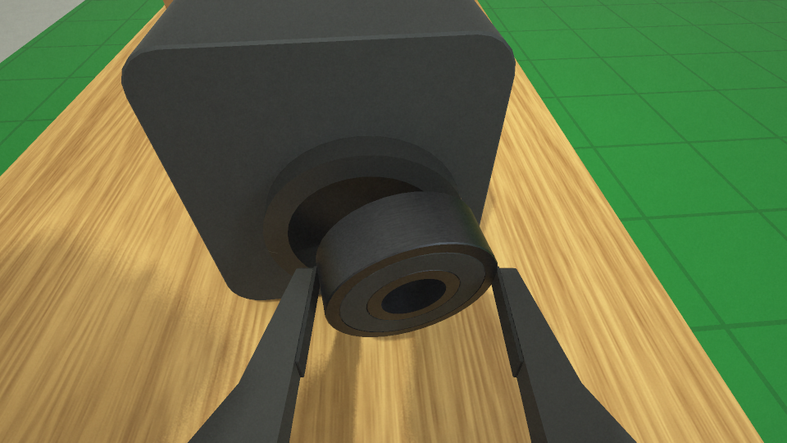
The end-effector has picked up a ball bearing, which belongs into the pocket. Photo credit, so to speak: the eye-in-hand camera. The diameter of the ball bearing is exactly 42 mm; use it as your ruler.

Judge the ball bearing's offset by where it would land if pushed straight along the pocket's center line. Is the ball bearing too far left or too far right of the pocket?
right
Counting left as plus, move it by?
7.7 mm
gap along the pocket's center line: 8.0 mm
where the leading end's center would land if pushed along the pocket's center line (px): (394, 225)
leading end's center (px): (398, 248)
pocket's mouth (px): (367, 236)
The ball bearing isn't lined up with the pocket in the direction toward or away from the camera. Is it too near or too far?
Too near
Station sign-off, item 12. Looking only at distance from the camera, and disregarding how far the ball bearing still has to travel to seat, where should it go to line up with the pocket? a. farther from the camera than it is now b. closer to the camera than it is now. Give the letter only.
a
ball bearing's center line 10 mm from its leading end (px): (408, 281)
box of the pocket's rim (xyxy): [287, 176, 442, 281]
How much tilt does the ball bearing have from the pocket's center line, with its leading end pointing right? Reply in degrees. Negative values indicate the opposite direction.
-8
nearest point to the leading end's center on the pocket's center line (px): (369, 259)
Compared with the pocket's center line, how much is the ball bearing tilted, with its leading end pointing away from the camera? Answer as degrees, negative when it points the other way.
-6
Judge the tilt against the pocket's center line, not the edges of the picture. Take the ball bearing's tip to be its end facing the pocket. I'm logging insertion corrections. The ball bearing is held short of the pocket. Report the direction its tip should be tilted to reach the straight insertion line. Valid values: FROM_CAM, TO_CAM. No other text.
FROM_CAM
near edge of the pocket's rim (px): (357, 177)
